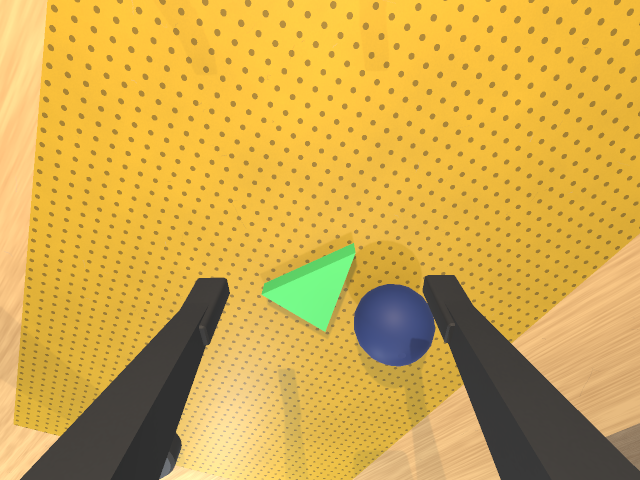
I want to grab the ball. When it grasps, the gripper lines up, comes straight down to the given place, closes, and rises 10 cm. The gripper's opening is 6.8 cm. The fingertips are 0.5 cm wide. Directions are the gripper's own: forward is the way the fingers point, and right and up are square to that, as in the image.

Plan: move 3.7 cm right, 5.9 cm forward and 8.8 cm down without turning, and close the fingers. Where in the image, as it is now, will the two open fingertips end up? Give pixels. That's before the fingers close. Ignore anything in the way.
(330, 337) and (435, 336)

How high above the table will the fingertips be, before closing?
3.0 cm

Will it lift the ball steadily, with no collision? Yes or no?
Yes
